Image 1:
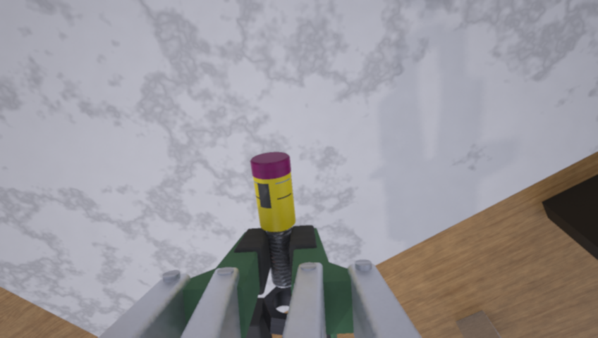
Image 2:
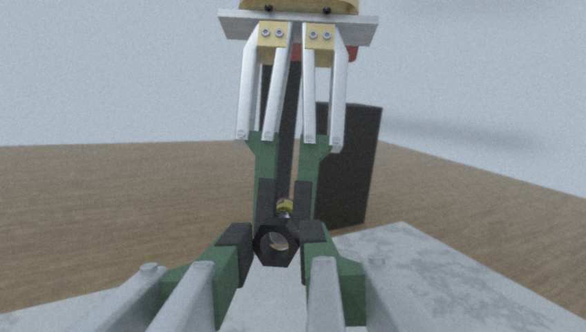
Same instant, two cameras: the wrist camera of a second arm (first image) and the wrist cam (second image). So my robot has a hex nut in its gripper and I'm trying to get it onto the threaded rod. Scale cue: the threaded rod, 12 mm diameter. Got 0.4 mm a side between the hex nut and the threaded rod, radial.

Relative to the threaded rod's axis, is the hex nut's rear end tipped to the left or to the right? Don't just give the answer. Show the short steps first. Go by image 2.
Leading end at (279, 237)
10 mm back along its center line: (274, 246)
If it were straight, that would be at (278, 244)
The difference has a component of 3.6 px to the left
At about 2.3 px/mm, that's 3.6 / 2.3 = 1.6 mm
Its rear end leans asin(1.6 / 10) = 9° that way, so its leading end points to the right
So: left
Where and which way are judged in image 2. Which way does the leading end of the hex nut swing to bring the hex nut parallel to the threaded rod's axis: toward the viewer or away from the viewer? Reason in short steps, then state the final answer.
Leading end at (279, 237)
10 mm back along its center line: (274, 246)
If it were straight, that would be at (278, 244)
The difference has a component of 2.4 px away from the viewer
At about 2.24 px/mm, that's 2.4 / 2.24 = 1.1 mm
Its rear end leans asin(1.1 / 10) = 6° that way, so its leading end points toward the viewer
So: away
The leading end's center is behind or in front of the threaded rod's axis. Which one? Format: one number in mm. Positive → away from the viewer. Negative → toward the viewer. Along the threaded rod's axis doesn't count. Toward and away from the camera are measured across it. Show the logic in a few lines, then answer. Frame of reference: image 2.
Image 2: leading end at (279, 237), threaded rod at (281, 234)
Image 1: leading end at (286, 301), threaded rod at (285, 279)
Let g be the gap along the axis, d the offset away from image 2's camera, and s the offset to the right in image 2
s ≈ -0.4 mm
In image 2 it looks 1.4 mm out along the axis: 0.31 g + 0.95 d = 1.4
In image 1 it looks 9.5 mm out along the axis: 0.78 g - 0.62 d = 9.5
Solving: g = 10.6 mm, d = -2.0 mm
So: -2.0
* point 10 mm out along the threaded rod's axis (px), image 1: (287, 297)
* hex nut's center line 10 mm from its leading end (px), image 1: (285, 316)
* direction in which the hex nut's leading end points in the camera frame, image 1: [0.09, -0.91, -0.41]
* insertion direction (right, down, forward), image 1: [-0.09, -0.94, -0.33]
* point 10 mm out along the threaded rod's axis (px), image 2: (279, 240)
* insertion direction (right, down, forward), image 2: [0.02, -0.08, 1.00]
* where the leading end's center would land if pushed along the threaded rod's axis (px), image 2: (280, 230)
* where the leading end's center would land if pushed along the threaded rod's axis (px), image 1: (284, 282)
